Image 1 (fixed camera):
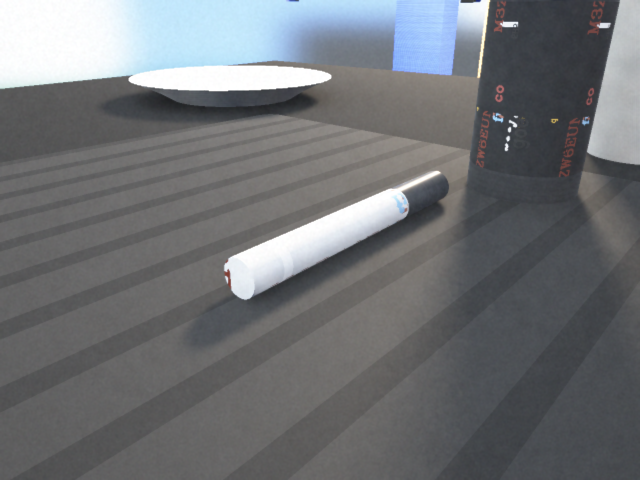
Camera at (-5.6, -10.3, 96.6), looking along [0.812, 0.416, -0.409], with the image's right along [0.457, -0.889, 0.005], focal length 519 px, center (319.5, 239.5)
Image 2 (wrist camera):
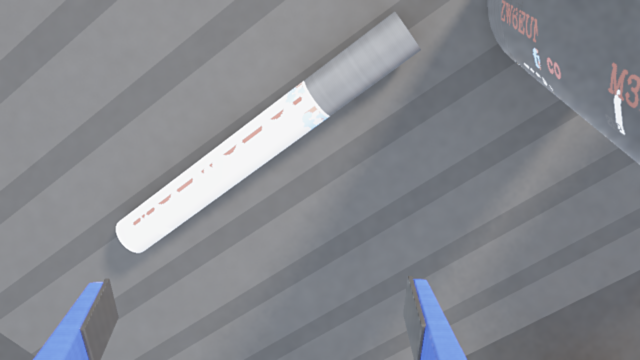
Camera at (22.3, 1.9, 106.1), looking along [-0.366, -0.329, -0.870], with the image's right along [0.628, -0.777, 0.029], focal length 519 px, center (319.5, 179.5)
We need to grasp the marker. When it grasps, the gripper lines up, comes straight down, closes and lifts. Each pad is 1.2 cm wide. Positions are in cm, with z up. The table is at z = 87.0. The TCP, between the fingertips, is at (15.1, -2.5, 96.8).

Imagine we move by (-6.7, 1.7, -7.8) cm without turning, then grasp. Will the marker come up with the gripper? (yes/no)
no

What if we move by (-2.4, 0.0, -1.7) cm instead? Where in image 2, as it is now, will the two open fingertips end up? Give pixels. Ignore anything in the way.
(91, 309) and (336, 306)

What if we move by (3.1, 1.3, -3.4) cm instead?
(168, 112) and (428, 112)
